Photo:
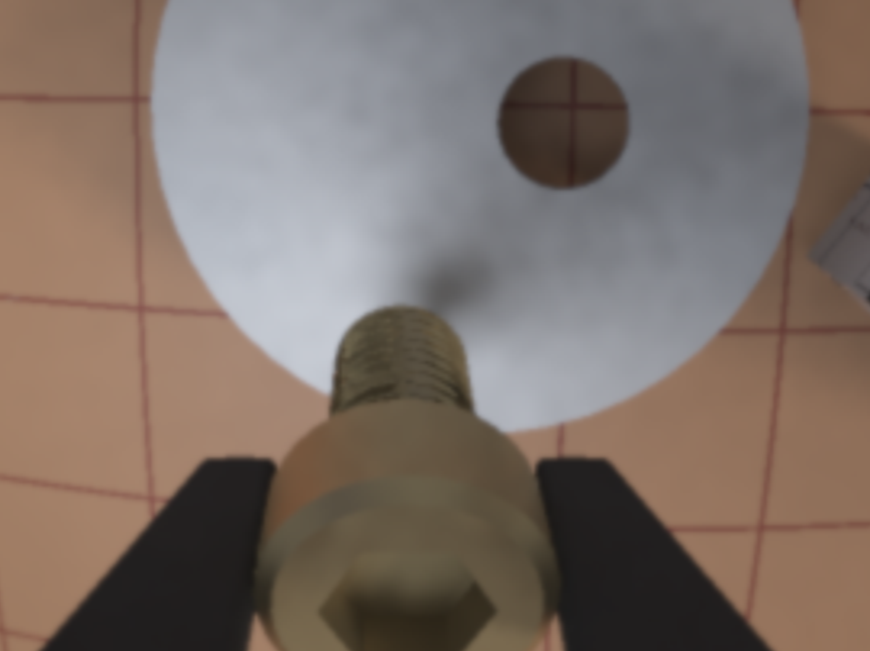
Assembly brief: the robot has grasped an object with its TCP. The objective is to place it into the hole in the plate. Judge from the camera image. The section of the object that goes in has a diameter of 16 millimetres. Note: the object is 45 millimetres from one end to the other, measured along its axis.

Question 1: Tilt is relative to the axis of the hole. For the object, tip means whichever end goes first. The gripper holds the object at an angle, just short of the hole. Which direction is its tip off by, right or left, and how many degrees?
Left, 8 degrees
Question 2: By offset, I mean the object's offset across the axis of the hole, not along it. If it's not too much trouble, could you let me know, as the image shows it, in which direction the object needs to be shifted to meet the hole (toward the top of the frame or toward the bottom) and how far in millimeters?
Toward the top of the frame, 27 mm
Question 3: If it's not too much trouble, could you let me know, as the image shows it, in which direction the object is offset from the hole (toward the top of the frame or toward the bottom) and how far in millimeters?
Toward the bottom of the frame, 27 mm
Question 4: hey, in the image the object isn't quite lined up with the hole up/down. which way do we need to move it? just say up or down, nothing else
up
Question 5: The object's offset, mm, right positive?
-19 mm
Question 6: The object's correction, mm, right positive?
19 mm
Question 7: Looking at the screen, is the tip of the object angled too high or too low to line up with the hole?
Too high
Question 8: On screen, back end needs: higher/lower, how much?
Higher, 10°
